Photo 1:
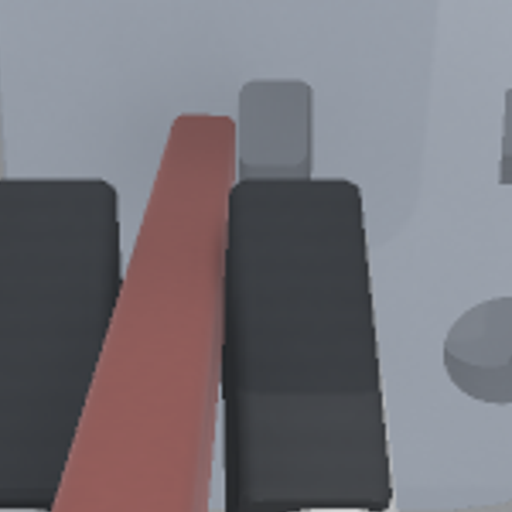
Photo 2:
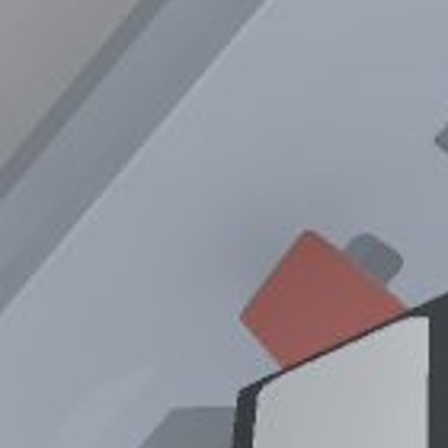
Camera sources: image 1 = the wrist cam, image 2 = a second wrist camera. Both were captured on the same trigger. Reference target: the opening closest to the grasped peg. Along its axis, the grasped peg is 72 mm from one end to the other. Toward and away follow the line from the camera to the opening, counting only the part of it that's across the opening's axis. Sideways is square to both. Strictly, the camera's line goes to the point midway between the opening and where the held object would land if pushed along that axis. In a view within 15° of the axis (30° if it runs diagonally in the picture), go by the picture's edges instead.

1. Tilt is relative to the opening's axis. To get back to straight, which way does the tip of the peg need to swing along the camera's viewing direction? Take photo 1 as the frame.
Toward the camera
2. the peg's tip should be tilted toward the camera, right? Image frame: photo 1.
yes
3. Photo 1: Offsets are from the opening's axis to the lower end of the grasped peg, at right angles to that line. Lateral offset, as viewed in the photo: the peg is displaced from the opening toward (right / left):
Left
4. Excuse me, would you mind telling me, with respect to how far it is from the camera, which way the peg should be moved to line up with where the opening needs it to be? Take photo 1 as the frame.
Nearer the camera
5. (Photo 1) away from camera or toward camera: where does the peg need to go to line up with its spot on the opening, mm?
toward camera, 1.7 mm
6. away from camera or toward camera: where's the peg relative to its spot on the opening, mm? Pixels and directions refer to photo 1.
away from camera, 1.7 mm
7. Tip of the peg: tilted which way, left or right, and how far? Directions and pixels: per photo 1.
2° to the right
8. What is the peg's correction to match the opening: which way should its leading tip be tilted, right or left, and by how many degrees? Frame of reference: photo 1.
Left, 2 degrees
